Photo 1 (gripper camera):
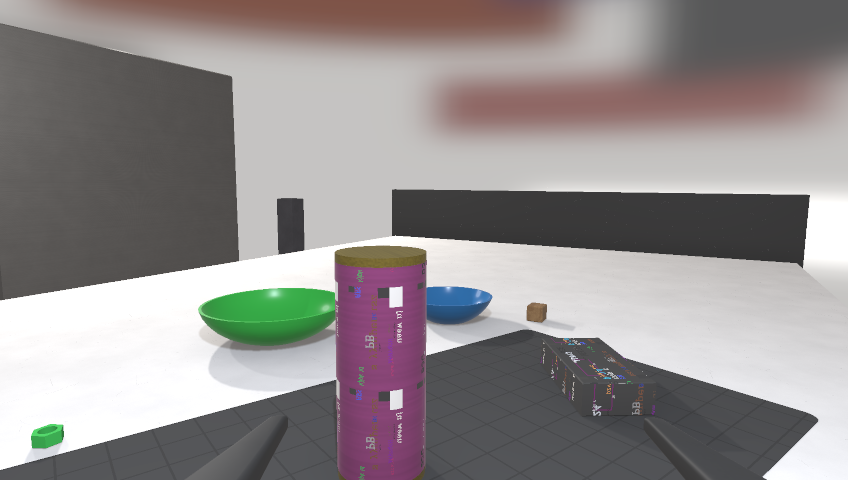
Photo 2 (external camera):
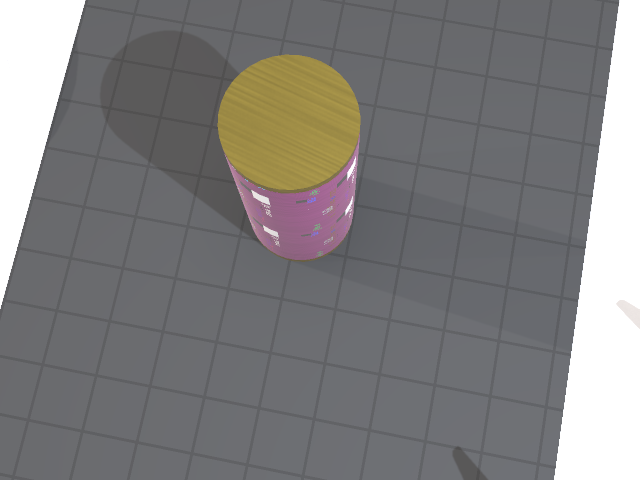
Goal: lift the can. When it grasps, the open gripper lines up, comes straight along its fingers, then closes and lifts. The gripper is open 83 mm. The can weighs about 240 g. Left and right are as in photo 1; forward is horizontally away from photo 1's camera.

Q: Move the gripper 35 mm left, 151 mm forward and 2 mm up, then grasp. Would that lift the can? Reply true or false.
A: false
